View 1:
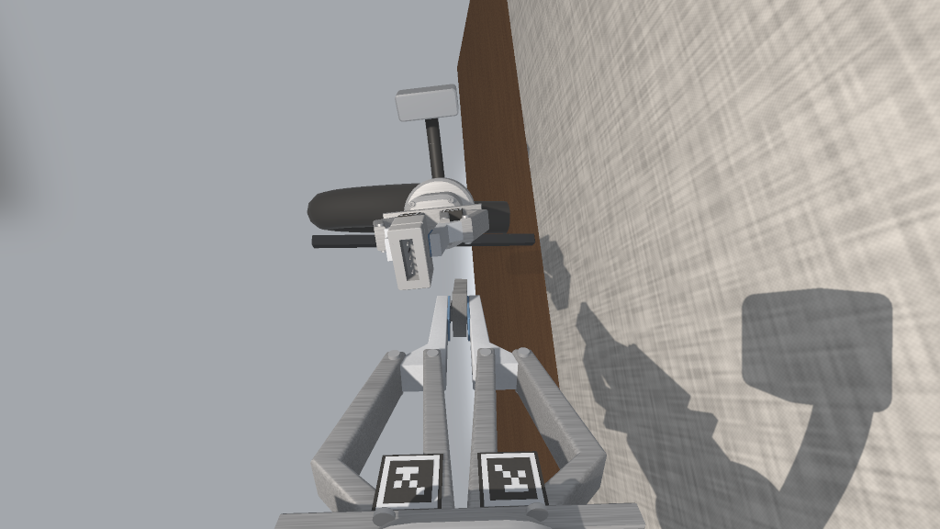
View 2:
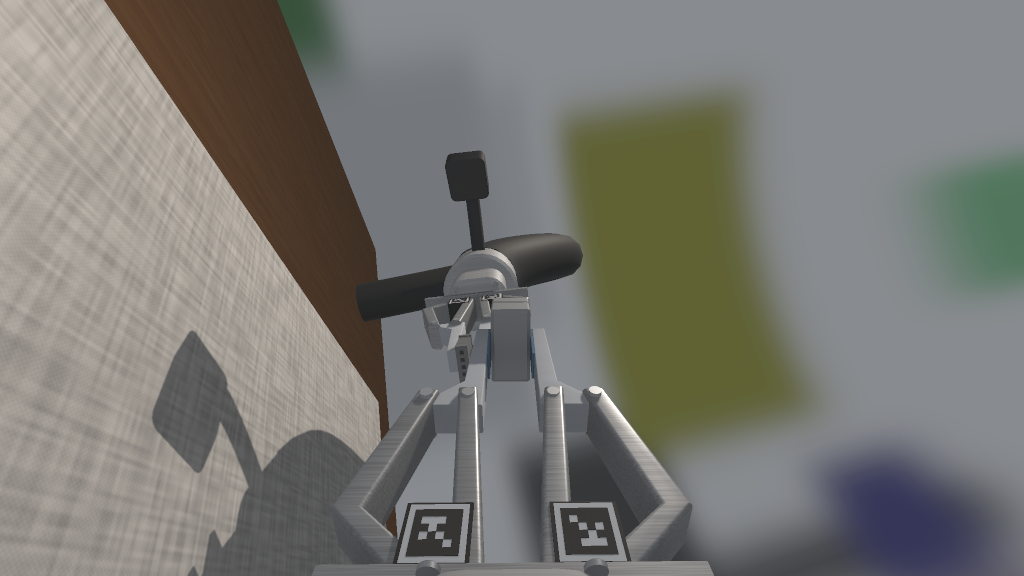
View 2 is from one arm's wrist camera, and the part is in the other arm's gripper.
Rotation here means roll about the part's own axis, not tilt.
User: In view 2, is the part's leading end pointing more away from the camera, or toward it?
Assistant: Toward
